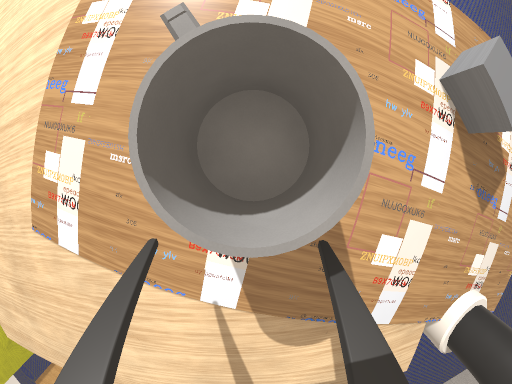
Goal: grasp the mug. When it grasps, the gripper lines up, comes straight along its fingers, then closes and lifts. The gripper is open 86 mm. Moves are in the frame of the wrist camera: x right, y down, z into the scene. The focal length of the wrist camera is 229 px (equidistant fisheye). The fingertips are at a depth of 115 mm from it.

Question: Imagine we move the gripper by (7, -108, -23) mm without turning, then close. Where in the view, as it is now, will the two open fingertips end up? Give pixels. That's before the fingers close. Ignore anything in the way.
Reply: (165, 34) and (333, 32)

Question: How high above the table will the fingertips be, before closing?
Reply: 53 mm

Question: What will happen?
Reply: It's held firmly, and lifts cleanly.

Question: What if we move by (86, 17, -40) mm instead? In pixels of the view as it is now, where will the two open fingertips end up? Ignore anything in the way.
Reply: (341, 306) and (478, 273)

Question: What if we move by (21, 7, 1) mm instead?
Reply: (194, 256) and (352, 253)
